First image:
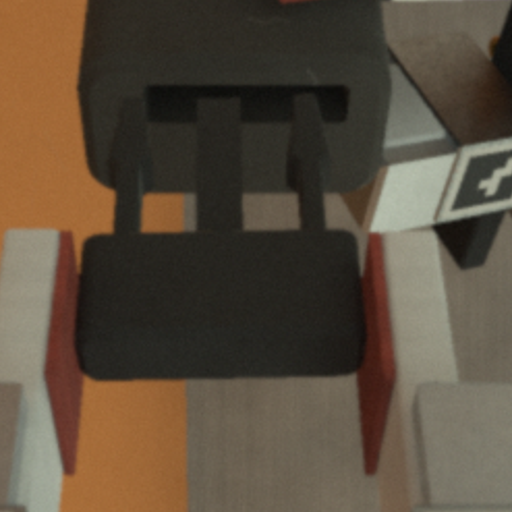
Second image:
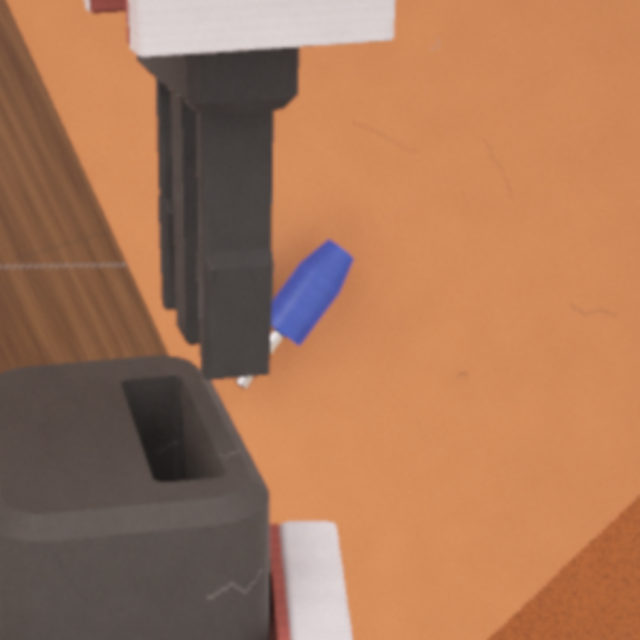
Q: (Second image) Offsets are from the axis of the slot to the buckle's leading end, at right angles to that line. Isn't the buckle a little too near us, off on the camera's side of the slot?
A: No

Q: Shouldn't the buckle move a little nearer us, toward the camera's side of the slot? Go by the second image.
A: Yes

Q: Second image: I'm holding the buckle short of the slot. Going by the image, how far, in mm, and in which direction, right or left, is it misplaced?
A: 4.4 mm, right

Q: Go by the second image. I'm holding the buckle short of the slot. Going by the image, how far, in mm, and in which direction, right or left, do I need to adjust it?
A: 4.4 mm, left

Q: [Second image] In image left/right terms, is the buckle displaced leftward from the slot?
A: No

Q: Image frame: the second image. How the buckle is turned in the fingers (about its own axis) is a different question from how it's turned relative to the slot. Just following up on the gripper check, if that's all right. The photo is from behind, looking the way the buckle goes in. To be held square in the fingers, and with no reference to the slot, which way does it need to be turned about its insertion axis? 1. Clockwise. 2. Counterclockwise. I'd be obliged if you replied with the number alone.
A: 1

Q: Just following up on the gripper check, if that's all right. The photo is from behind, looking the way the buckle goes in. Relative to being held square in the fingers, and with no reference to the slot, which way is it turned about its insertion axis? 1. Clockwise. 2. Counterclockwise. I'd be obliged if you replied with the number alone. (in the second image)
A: 2
